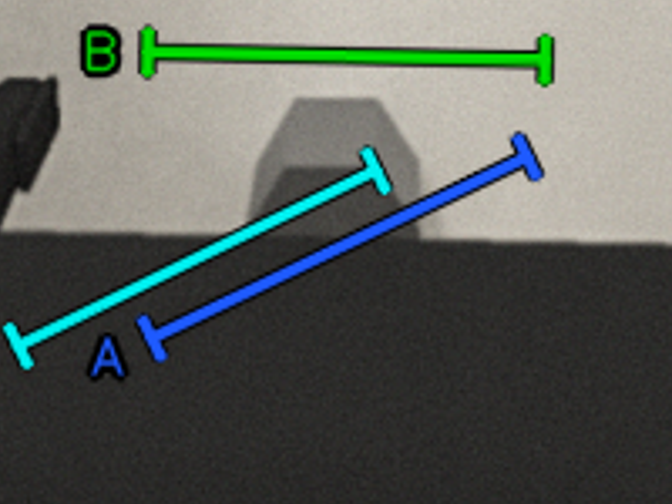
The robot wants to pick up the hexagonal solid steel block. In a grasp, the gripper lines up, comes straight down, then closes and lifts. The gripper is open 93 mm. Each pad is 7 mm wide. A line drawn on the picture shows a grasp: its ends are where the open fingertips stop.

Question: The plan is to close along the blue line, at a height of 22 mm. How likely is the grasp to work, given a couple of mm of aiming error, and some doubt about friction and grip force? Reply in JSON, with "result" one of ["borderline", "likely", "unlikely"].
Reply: {"result": "likely"}
